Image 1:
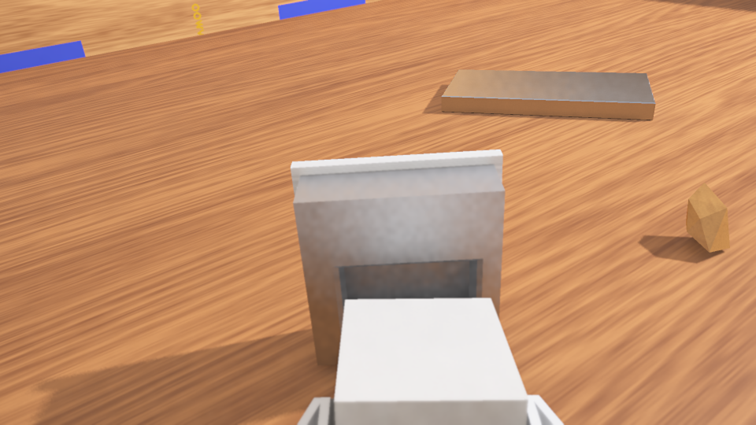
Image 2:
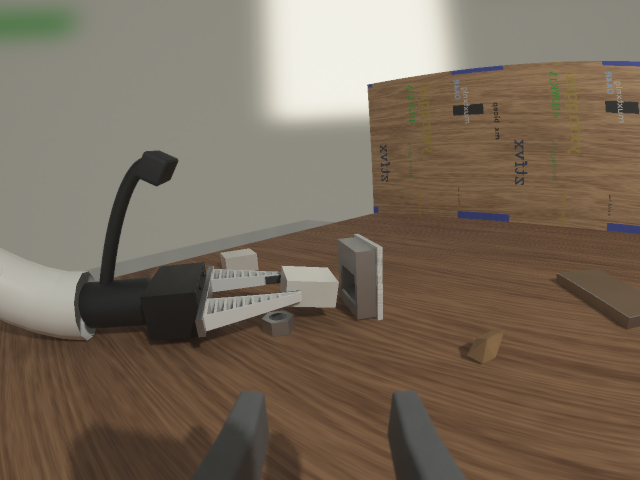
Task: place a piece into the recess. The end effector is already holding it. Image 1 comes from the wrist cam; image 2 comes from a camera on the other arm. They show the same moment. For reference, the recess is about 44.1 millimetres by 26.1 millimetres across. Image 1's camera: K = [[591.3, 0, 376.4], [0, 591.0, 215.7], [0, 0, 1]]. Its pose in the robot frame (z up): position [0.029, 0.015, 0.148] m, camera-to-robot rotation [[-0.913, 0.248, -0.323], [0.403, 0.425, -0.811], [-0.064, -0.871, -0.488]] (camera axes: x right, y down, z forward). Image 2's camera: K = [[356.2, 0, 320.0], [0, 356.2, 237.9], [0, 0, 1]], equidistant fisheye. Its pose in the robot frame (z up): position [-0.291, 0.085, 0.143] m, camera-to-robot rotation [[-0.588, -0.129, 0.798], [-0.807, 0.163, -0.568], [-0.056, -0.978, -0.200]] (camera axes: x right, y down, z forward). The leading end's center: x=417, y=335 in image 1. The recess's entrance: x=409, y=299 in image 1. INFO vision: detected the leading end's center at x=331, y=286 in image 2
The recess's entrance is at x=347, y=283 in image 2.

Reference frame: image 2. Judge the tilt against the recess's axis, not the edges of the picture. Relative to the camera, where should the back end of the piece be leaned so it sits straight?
Away from the camera

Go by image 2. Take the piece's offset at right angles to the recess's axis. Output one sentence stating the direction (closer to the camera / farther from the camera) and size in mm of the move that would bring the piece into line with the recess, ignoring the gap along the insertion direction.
Move it 1 mm farther from the camera.

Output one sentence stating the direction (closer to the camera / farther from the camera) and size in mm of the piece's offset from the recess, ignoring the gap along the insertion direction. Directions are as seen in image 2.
The piece is 1 mm closer to the camera.

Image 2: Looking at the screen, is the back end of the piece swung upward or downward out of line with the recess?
upward

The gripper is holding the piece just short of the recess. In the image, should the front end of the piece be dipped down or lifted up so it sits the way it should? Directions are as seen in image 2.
up

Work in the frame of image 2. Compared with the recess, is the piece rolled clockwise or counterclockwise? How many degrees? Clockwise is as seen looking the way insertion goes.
3° clockwise

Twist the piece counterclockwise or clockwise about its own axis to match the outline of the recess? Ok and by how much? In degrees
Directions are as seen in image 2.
3° counterclockwise

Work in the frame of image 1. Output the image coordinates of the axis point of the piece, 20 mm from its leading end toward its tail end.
x=422, y=375

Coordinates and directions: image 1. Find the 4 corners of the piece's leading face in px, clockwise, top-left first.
x=345, y=299, x=490, y=298, x=486, y=369, x=347, y=370

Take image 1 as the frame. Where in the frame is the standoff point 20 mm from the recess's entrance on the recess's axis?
x=412, y=341

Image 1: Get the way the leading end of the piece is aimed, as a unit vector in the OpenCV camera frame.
[0.00, -0.35, 0.94]

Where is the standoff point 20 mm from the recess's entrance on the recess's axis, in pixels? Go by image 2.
x=327, y=285

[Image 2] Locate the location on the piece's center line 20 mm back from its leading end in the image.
x=311, y=286

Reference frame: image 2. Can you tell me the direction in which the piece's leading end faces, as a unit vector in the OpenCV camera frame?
[0.97, 0.06, 0.23]

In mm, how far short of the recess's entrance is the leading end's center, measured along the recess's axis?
17 mm

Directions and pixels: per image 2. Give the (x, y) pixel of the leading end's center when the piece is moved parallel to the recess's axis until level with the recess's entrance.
x=348, y=284

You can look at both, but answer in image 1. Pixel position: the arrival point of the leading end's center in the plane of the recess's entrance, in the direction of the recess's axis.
x=414, y=301
